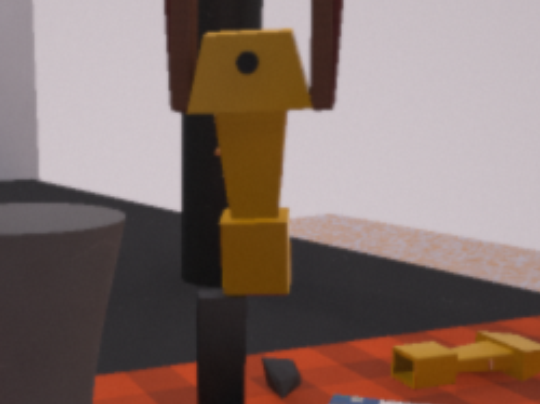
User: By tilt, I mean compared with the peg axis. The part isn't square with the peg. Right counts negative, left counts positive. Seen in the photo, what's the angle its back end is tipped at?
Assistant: 3°

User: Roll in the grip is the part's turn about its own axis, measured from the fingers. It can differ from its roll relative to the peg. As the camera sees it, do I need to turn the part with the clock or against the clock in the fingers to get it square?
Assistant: with

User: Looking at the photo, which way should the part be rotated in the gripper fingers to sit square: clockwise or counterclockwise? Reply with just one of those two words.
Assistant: clockwise

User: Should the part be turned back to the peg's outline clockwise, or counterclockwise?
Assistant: counterclockwise

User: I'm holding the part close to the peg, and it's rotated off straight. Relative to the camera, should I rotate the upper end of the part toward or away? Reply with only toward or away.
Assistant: away

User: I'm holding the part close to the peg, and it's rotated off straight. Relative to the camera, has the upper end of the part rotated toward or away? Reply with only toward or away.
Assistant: toward

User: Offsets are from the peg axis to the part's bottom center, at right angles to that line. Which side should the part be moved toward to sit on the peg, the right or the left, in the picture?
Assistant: left
